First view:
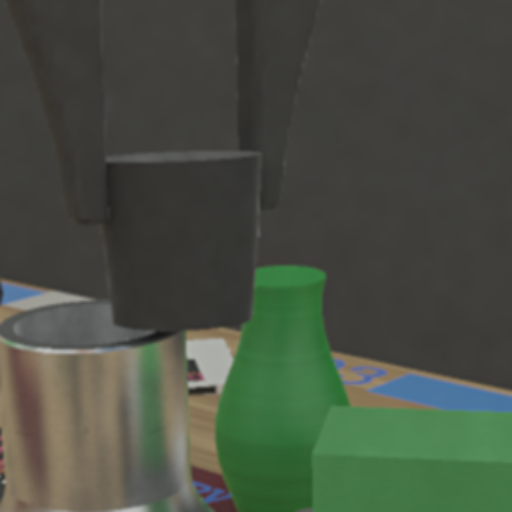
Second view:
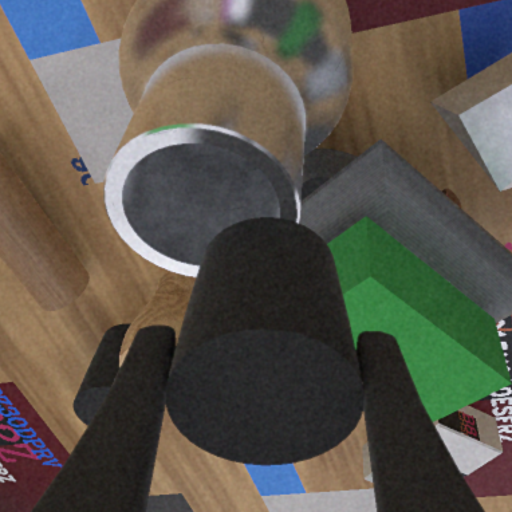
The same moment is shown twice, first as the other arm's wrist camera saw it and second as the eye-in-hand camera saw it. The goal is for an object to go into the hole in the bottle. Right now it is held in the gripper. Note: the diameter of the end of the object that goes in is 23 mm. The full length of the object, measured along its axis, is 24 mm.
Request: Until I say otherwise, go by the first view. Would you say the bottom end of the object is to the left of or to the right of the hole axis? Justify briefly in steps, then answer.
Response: Leading end at [182, 319], hole at [89, 323]
Gap along the axis ≈ 1.3 mm
Pushed straight in, it lands at [182, 328]
Its miss has a component of 92.4 px to the right
Scale that way ≈ 6.58 px/mm
Offset = 92.4 / 6.58 = 14.0 mm
Final answer: Right

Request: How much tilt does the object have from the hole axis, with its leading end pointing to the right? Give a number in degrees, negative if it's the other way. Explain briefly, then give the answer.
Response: Leading end at [182, 319]
20 mm back along its center line: [178, 186]
If it were straight, that would be at [177, 188]
The difference has a component of 1.5 px to the right
At about 6.83 px/mm, that's 1.5 / 6.83 = 0.2 mm
Its back end leans asin(0.2 / 20) = 1° that way, so its leading end points to the left
Final answer: -1

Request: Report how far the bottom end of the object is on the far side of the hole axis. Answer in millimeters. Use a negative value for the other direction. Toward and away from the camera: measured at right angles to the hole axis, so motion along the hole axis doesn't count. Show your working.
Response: The first view: leading end at [182, 319], hole at [89, 323]
The second view: leading end at [268, 272], hole at [200, 209]
Let g be the gap along the axis, d the offset away from the first view's camera, and s the offset to the right in the first view
s ≈ 14.0 mm
In the first view it looks -0.2 mm out along the axis: 0.96 g + 0.26 d - 0.01 s = -0.2
In the second view it looks 7.0 mm out along the axis: 0.66 g - 0.73 d + 0.18 s = 7.0
Solving: g = 1.3 mm, d = -5.0 mm
Final answer: -5.0

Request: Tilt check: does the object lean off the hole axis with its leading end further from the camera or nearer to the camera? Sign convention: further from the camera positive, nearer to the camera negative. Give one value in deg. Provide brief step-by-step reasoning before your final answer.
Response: Leading end at [182, 319]
20 mm back along its center line: [178, 186]
If it were straight, that would be at [177, 188]
The difference has a component of 2.8 px further from the camera
At about 1.27 px/mm, that's 2.8 / 1.27 = 2.2 mm
Its back end leans asin(2.2 / 20) = 6° that way, so its leading end points nearer to the camera
Final answer: -6
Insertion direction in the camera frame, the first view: [0.06, 0.95, 0.31]
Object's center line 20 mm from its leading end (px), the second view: [265, 374]
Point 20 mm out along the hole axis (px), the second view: [174, 313]
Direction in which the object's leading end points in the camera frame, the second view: [0.02, -0.50, 0.87]
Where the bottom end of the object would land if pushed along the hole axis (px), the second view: [268, 266]

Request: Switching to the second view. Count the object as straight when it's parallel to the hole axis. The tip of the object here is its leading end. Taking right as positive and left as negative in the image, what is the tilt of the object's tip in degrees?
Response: -3°

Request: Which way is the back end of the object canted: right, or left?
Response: It's canted right.

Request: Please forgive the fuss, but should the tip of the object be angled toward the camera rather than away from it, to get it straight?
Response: Yes
